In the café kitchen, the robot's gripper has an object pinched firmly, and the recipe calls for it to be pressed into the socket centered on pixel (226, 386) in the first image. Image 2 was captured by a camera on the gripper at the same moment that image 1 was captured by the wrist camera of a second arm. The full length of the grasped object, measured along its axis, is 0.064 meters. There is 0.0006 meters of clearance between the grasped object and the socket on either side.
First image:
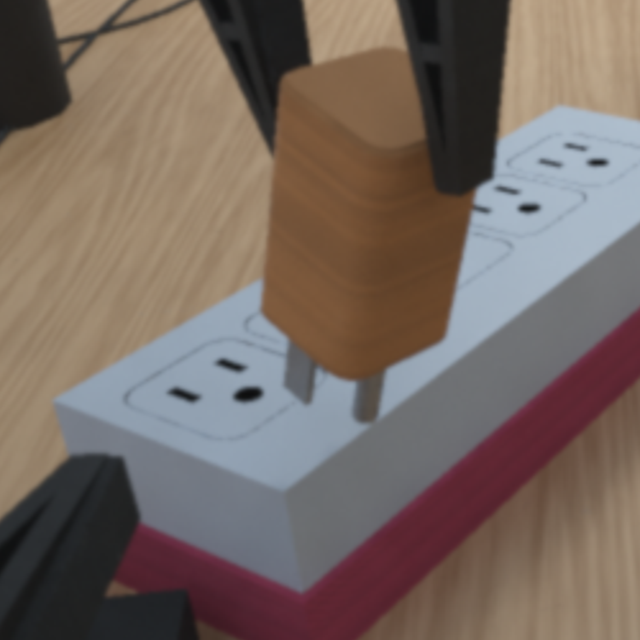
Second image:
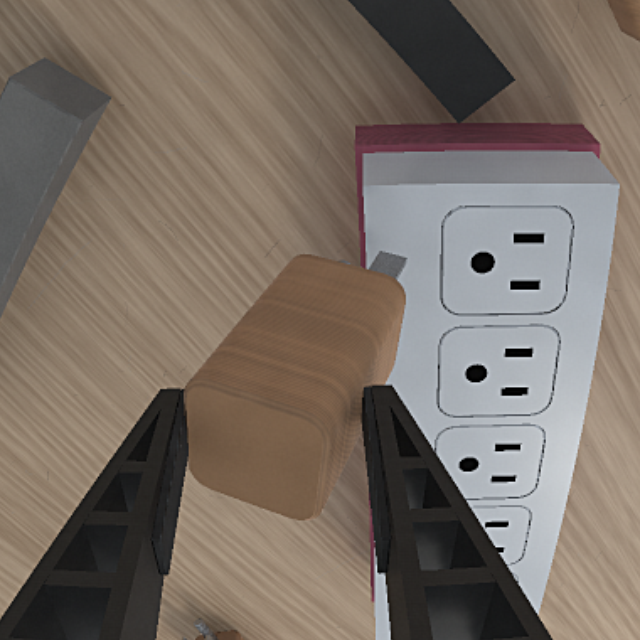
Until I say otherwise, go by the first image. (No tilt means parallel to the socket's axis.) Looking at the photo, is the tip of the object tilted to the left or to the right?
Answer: To the left.
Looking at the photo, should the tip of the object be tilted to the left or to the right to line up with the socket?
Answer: To the right.
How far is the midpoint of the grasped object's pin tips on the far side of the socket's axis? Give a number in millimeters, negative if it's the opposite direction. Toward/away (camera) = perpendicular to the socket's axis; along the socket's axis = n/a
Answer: -26.3
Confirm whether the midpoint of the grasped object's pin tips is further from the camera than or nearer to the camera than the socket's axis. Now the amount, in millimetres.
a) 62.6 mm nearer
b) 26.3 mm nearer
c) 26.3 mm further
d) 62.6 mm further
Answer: b
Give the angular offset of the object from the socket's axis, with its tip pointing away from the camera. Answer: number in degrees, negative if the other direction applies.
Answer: 13
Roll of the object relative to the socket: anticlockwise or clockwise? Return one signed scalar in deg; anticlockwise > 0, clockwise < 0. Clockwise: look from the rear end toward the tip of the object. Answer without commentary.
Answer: -9
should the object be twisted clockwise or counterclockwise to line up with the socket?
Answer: counterclockwise
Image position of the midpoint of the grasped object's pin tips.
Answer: (343, 398)
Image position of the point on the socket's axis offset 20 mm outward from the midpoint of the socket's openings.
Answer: (208, 297)
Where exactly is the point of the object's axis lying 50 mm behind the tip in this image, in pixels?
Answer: (377, 169)
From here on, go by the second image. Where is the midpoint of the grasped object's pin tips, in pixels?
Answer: (368, 274)
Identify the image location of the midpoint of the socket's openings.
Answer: (506, 262)
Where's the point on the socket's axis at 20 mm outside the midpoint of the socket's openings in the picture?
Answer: (521, 304)
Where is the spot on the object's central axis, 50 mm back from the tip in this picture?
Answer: (283, 407)
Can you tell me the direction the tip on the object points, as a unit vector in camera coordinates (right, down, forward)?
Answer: [0.38, -0.55, 0.75]
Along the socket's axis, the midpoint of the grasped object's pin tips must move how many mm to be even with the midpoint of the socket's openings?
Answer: 9.0 mm
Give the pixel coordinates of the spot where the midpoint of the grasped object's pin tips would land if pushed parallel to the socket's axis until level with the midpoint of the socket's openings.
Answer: (368, 257)
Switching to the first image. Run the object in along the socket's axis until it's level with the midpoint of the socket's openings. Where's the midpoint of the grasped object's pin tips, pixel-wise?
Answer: (349, 439)
